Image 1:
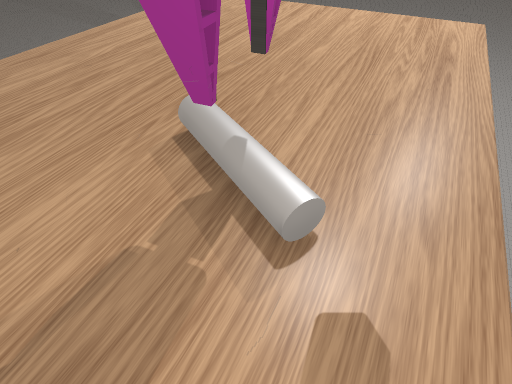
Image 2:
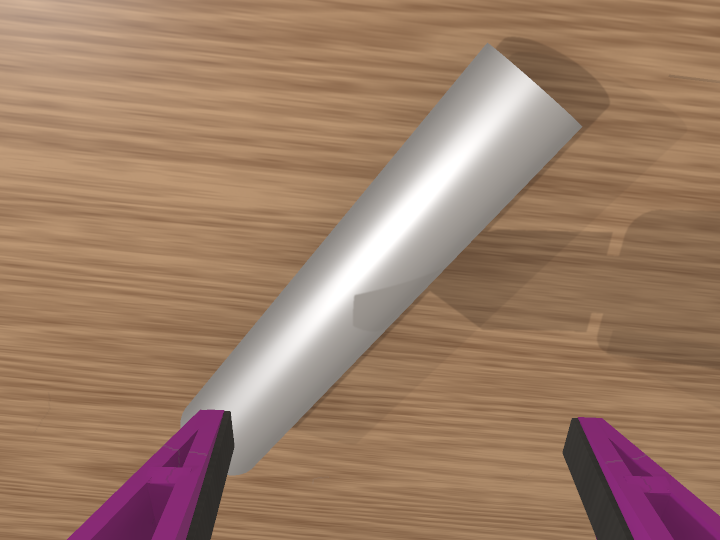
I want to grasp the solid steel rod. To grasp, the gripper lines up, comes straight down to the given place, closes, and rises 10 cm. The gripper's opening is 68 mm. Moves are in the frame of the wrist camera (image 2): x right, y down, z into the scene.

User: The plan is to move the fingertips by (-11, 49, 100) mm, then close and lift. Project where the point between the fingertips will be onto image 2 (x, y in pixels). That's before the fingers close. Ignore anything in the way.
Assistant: (352, 485)

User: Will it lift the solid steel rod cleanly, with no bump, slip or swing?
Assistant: No.

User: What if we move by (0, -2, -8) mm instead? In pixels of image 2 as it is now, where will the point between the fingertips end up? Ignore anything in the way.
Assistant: (403, 431)

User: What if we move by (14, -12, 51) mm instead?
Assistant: (435, 341)

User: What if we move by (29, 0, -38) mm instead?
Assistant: (628, 510)

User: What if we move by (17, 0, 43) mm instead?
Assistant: (451, 388)

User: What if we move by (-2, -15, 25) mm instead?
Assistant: (386, 343)

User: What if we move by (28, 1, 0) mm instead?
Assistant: (536, 435)

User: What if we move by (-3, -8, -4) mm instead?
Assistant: (385, 396)

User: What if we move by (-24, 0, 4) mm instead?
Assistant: (285, 426)
